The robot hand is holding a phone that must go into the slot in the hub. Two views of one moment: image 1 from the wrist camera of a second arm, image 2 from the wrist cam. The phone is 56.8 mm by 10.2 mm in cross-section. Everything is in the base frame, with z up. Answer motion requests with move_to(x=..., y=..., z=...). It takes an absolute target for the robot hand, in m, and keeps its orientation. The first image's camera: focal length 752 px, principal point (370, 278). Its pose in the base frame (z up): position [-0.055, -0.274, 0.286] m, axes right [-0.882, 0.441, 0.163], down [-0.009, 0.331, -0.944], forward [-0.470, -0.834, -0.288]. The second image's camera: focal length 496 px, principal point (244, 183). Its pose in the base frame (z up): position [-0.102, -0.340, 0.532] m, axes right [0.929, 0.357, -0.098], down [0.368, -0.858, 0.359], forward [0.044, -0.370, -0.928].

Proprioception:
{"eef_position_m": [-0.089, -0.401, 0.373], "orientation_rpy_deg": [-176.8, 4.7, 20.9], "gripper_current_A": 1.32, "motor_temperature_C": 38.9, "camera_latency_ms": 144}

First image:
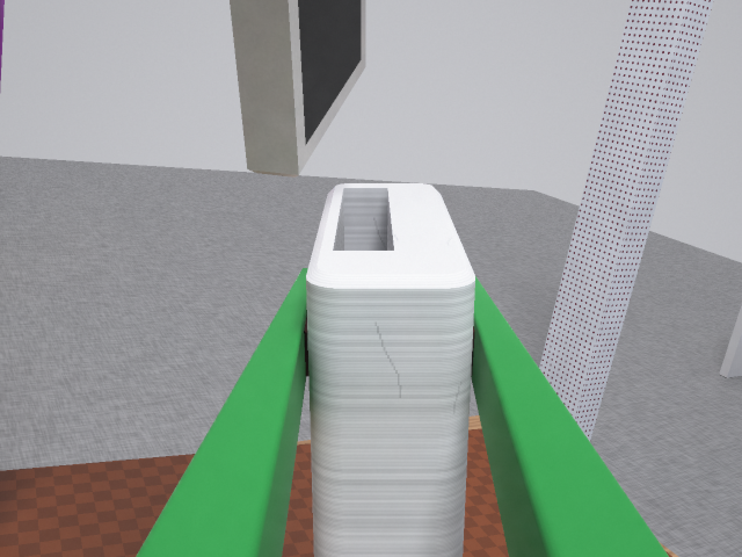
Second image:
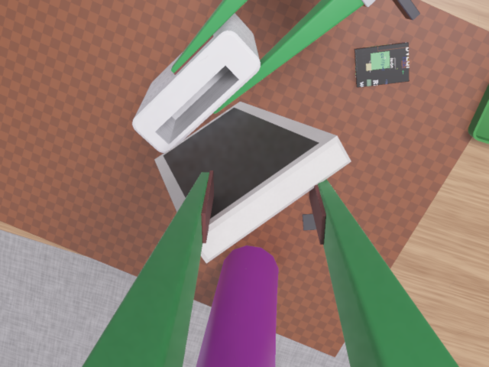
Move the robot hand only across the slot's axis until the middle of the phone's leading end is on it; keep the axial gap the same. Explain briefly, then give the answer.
Now at [-0.089, -0.401, 0.373]
Move by [-0.008, 0.009, 0.002]
x: -0.089 - 0.008 = -0.097
y: -0.401 + 0.009 = -0.392
z: 0.373 + 0.002 = 0.375
Answer: move_to(x=-0.097, y=-0.392, z=0.375)

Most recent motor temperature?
38.9 C
